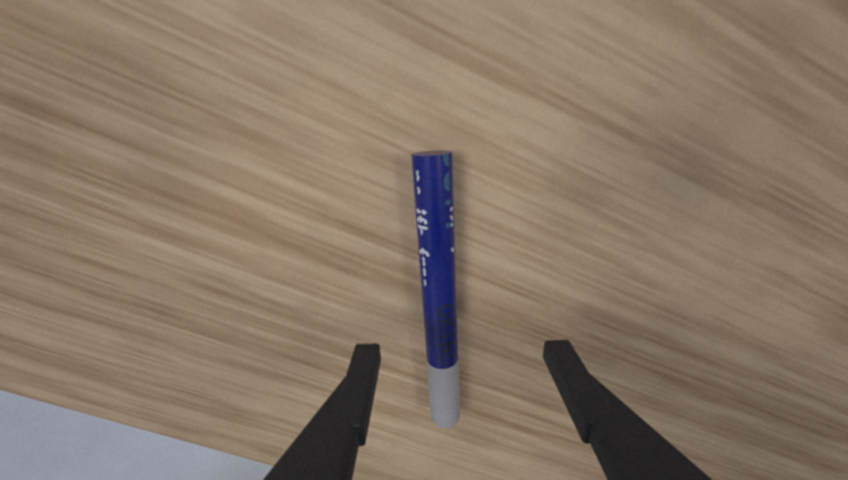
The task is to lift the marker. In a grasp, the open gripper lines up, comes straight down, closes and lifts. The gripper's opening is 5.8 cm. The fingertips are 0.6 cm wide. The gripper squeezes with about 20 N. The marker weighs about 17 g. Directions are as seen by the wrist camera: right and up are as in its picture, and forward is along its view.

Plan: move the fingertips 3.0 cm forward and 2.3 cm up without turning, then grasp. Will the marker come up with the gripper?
Yes.

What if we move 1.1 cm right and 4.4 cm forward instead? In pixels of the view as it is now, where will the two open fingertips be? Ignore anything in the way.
(415, 320) and (532, 318)

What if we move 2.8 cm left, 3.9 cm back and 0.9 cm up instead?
(238, 371) and (483, 367)

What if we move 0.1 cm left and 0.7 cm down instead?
(379, 372) and (541, 369)

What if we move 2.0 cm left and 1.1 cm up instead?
(324, 321) and (485, 317)

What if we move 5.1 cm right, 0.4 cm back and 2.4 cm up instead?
(524, 285) and (693, 282)

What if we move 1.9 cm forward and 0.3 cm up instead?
(387, 329) and (525, 326)

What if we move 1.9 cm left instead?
(329, 351) and (490, 348)
